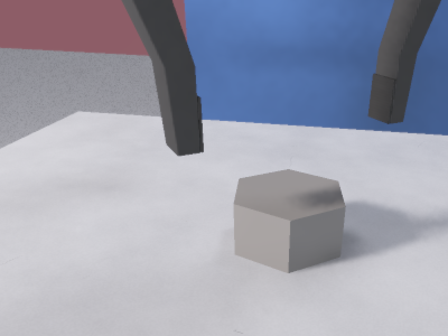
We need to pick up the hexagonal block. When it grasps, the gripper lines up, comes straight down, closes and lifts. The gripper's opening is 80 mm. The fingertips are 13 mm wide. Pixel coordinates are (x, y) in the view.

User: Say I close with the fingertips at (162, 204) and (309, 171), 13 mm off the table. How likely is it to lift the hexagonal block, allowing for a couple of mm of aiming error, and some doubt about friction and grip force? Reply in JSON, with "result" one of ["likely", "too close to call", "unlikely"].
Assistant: {"result": "unlikely"}
